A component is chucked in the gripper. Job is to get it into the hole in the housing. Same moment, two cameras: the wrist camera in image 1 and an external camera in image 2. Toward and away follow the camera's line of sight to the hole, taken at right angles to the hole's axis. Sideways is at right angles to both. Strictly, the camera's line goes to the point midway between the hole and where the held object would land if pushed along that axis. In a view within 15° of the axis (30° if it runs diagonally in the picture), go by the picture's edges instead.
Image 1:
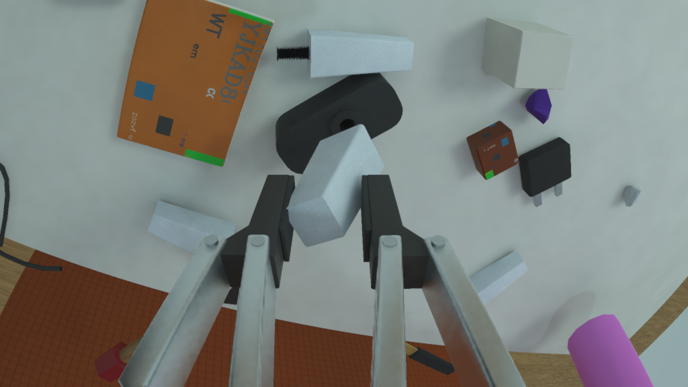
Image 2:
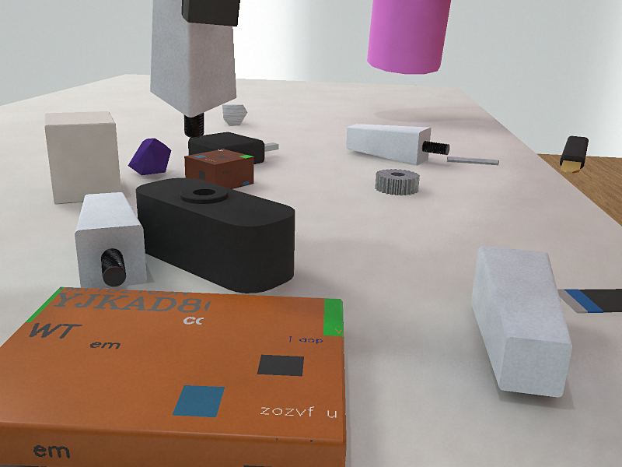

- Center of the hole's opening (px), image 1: [347, 126]
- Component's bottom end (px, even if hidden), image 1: [359, 140]
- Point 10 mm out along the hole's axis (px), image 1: [350, 133]
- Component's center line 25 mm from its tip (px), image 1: [348, 161]
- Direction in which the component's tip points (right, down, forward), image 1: [0.24, -0.49, 0.84]
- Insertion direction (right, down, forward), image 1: [-0.17, -0.55, 0.82]
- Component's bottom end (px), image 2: [194, 132]
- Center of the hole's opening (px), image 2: [204, 192]
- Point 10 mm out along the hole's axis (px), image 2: [203, 168]
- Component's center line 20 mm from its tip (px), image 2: [193, 88]
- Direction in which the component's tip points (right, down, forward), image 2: [-0.12, 0.72, 0.68]
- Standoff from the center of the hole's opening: 24.3 mm
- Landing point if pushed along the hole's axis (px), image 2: [196, 191]
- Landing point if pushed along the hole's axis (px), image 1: [350, 121]

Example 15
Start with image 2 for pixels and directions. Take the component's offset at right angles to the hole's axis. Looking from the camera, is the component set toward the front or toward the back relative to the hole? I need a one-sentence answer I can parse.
It is set toward the back.

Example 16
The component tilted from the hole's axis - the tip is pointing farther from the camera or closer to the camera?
Farther

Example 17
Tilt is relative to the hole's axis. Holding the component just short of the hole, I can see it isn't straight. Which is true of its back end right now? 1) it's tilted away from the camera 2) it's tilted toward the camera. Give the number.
2

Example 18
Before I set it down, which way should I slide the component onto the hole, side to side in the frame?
Right

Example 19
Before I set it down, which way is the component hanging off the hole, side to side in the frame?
Left
